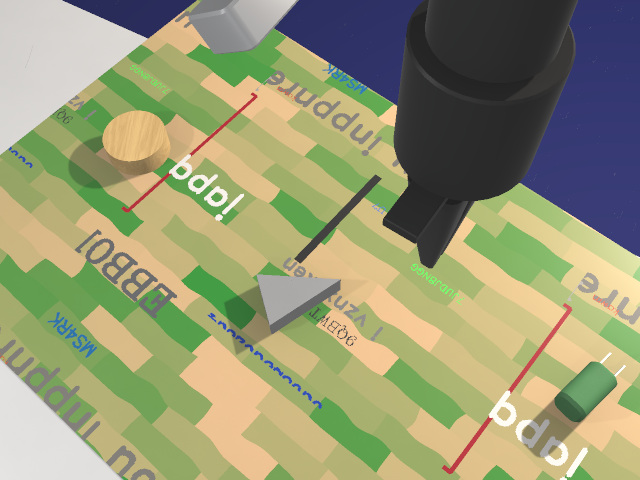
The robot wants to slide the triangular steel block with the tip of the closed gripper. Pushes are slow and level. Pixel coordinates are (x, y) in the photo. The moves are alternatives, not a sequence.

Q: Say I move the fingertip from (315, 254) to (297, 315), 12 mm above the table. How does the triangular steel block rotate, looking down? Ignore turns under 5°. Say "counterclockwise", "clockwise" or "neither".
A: clockwise

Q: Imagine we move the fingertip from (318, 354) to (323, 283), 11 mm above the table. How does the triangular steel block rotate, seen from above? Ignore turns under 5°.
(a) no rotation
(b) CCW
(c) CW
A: b

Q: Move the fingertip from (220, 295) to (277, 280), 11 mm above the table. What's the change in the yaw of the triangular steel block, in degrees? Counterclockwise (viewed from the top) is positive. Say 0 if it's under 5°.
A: -36

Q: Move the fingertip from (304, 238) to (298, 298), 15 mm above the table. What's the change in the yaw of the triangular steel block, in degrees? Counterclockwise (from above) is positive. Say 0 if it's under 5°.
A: -34

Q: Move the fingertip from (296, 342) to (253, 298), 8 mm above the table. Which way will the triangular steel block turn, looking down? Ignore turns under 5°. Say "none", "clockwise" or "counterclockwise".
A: clockwise

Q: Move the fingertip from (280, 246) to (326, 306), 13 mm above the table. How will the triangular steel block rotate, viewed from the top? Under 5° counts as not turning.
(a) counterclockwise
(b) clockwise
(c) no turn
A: b
